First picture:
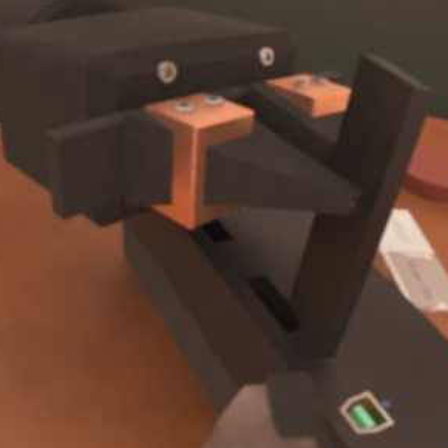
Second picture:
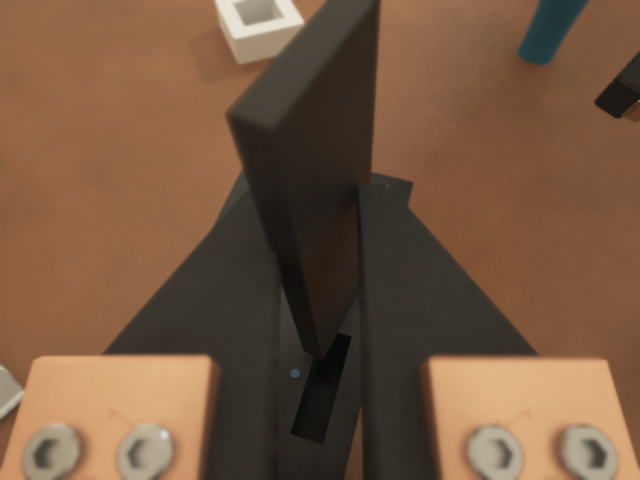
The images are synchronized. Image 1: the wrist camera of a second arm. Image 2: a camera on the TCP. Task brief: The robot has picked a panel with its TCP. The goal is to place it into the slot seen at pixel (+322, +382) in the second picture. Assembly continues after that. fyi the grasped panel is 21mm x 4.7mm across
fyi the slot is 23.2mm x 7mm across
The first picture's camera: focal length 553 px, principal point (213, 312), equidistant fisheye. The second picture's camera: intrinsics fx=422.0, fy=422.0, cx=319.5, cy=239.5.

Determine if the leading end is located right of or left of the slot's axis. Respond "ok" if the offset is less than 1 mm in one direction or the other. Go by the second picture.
ok
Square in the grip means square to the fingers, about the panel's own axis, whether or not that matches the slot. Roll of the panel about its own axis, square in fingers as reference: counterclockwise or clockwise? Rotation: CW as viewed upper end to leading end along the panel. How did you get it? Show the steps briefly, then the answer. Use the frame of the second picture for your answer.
Across its leading end, its midline runs from (326, 310) to (344, 319)
Square in the fingers, that would run from (325, 315) to (345, 315)
So it's rolled about 29° clockwise
Answer: clockwise
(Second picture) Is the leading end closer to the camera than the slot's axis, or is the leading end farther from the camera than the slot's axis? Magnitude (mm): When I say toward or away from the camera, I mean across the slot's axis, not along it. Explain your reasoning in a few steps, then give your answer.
The second picture: leading end at (335, 315), slot at (322, 382)
The first picture: leading end at (310, 329), slot at (275, 301)
Let g be the gap along the axis, d the offset away from the second picture's camera, and s the offset to the right in the second picture
s ≈ 0.8 mm
In the second picture it looks 14.8 mm out along the axis: 0.2 g + 0.98 d - 0.02 s = 14.8
In the first picture it looks -5.0 mm out along the axis: 0.76 g - 0.44 d - 0.47 s = -5.0
Solving: g = 2.4 mm, d = 14.6 mm
Answer: farther, 14.6 mm
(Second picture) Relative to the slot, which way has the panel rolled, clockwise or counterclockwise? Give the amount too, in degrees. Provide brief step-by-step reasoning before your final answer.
Across its leading end, its midline runs from (326, 310) to (344, 319)
Matched to the slot, that would run from (325, 312) to (345, 317)
So it's rolled about 12° clockwise
Answer: clockwise, 12°
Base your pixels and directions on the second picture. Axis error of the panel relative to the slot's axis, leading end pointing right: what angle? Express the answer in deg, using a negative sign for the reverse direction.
5
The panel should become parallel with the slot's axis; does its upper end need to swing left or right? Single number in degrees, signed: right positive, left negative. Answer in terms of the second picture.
5
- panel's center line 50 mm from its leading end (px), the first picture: (371, 148)
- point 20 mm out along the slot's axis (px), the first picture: (287, 241)
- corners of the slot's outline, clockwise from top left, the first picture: (243, 279), (264, 273), (308, 326), (286, 333)
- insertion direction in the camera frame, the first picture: [-0.08, 0.74, 0.67]
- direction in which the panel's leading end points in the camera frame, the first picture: [-0.16, 0.76, 0.63]
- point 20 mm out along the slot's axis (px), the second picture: (325, 358)
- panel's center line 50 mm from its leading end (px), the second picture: (321, 170)
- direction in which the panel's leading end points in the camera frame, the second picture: [0.07, 0.52, 0.85]
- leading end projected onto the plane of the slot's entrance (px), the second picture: (335, 318)
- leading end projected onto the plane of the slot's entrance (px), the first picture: (308, 336)
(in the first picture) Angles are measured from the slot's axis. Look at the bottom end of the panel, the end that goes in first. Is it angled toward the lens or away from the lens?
toward
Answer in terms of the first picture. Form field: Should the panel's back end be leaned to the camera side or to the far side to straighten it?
The back end should be leaned 3° to the camera side.
